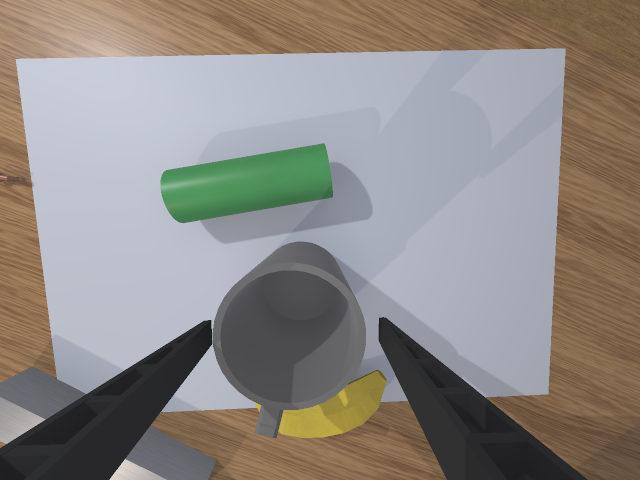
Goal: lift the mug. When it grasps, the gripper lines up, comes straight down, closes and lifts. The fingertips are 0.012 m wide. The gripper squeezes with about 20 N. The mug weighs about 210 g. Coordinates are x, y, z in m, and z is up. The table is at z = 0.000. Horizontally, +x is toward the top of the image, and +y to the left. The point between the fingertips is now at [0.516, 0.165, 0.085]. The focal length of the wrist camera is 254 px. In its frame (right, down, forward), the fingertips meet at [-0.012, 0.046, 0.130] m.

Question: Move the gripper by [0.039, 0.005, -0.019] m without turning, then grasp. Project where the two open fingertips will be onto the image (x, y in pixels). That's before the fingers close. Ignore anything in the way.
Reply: [214, 251] and [362, 249]

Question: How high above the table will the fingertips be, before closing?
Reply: 0.066 m

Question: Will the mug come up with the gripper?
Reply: No

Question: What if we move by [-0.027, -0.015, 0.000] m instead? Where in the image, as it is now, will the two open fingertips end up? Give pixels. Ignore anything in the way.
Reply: [243, 382] and [406, 378]

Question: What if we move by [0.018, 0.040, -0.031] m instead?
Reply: [165, 282] and [303, 280]

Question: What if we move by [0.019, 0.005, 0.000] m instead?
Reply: [200, 296] and [369, 293]
